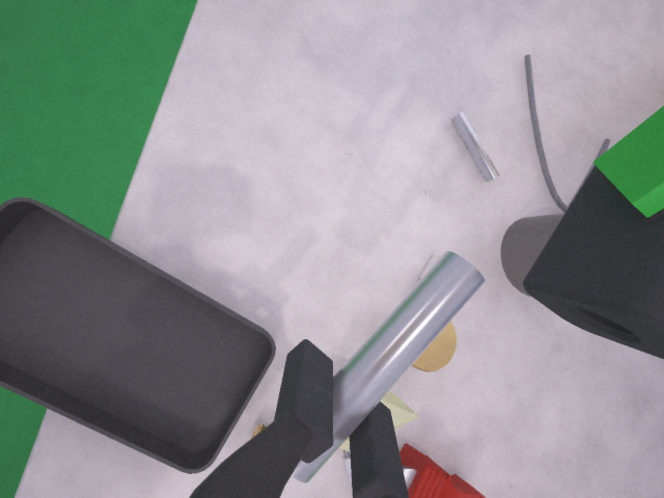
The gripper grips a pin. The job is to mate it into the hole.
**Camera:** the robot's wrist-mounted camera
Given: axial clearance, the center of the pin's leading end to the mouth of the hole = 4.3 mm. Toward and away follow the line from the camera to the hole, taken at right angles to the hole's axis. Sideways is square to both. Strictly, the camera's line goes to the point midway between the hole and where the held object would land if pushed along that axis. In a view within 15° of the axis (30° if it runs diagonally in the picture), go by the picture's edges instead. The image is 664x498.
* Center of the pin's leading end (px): [464, 267]
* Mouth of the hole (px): [600, 323]
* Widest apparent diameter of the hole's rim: 69 px
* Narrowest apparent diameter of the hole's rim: 11 px
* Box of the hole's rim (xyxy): [570, 308, 633, 339]
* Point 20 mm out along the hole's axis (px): [557, 393]
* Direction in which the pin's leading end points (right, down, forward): [0.68, -0.73, 0.07]
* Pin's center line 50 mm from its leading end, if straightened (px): [366, 423]
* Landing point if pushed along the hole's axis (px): [472, 253]
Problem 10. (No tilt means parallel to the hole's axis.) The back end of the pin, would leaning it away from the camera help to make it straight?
Yes
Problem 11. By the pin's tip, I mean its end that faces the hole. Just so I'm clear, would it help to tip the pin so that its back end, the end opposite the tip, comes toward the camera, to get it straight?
No
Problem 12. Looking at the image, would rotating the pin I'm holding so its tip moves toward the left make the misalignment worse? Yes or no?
No
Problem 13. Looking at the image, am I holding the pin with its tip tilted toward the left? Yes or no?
No
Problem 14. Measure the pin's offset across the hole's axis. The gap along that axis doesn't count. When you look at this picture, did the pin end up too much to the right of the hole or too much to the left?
left
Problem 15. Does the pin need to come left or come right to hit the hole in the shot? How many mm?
Right, 32.9 mm
